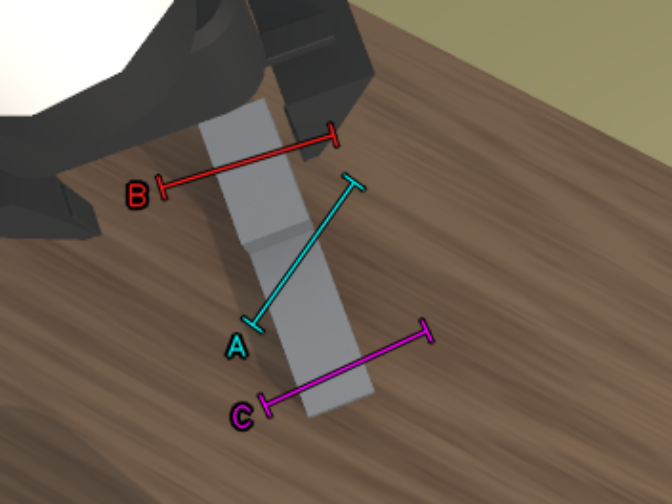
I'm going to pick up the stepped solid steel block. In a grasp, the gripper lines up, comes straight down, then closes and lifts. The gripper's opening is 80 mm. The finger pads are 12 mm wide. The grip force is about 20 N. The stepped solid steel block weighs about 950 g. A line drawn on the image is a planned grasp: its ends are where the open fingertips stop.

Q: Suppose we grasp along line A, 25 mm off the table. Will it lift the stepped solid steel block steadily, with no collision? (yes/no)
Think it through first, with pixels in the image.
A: Open fingertips: (252, 324) and (354, 182)
Way in: clear.
The fingers overlap it by 18 mm from their tips.
They only catch its edge, so the first finger pushes it aside.
Answer: no
